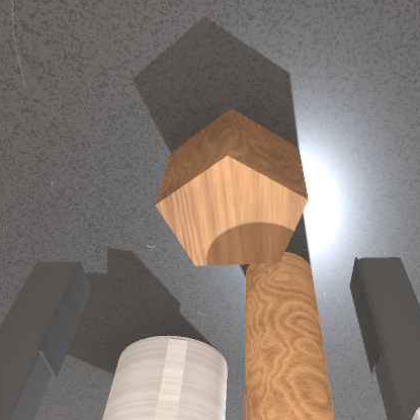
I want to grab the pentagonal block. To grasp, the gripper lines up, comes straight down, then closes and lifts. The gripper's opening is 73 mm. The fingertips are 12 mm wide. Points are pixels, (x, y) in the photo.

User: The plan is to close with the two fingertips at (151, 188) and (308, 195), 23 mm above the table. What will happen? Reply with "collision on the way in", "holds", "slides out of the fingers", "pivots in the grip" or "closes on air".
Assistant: holds
